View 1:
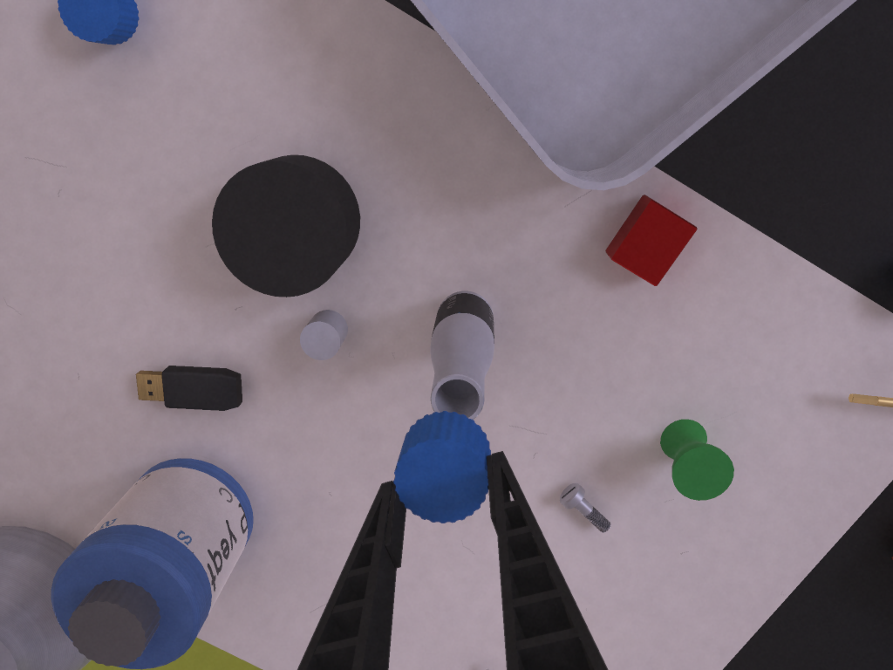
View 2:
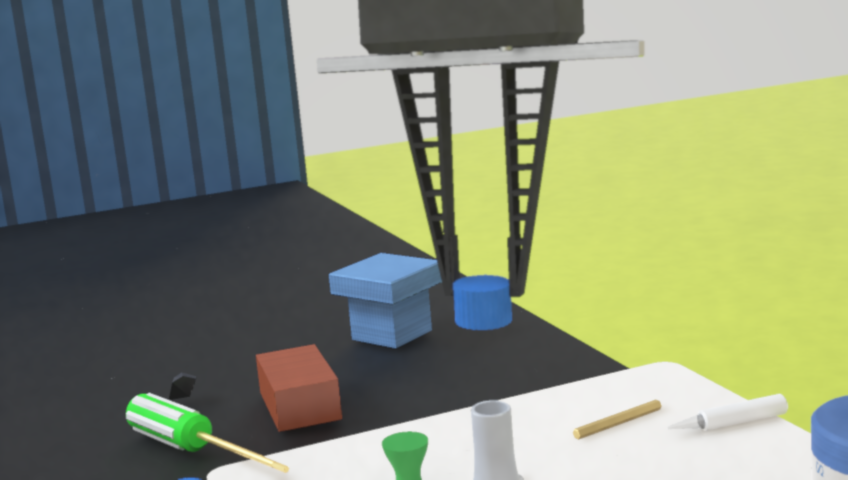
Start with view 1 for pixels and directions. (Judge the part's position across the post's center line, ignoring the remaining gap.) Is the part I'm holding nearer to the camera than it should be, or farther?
It's nearer than it should be.
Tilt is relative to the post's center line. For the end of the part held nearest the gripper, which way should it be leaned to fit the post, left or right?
right
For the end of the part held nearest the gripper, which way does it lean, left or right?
left
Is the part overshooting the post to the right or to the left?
left
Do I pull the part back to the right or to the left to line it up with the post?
right
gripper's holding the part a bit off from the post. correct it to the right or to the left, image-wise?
to the right
